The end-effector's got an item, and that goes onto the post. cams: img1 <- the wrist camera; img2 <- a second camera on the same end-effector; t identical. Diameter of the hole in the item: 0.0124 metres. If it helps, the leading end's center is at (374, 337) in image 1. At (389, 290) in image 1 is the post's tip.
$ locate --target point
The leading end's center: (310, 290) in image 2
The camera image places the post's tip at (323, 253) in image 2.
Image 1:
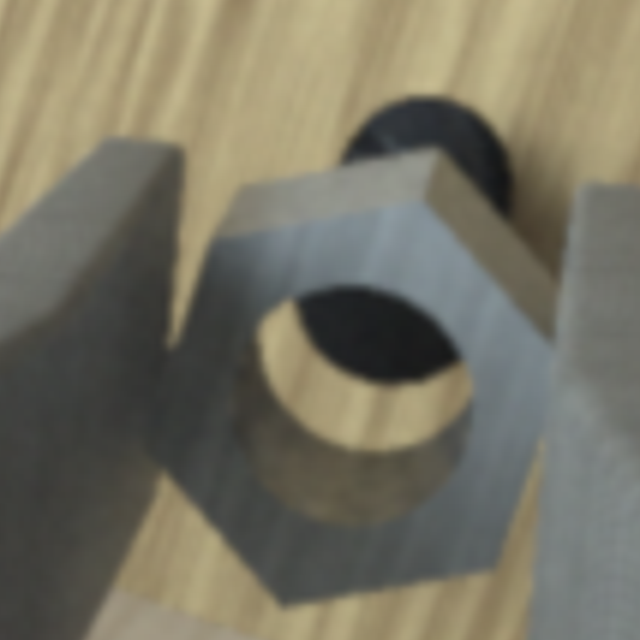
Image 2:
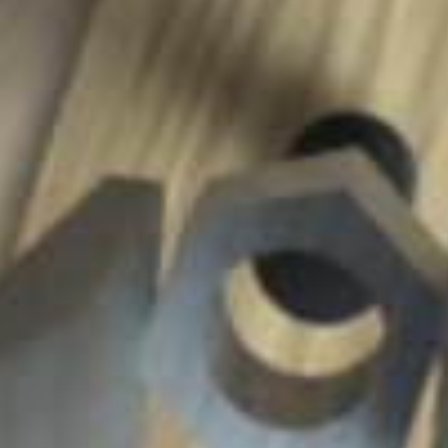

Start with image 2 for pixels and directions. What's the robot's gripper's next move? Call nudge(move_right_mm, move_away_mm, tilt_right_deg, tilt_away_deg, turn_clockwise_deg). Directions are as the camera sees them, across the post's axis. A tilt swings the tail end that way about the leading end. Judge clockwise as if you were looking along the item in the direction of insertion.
nudge(0.0, -0.1, 0, 0, 0)
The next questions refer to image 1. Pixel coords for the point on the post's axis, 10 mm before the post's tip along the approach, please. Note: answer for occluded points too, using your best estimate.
(369, 350)
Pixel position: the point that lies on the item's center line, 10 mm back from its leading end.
(352, 403)
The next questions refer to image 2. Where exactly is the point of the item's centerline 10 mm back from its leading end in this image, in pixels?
(293, 338)
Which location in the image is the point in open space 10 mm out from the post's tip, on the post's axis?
(308, 296)
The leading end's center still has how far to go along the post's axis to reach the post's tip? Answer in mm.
8 mm
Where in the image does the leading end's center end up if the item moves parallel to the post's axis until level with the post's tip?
(322, 255)
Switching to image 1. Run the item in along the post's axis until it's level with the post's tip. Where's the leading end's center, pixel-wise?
(390, 288)
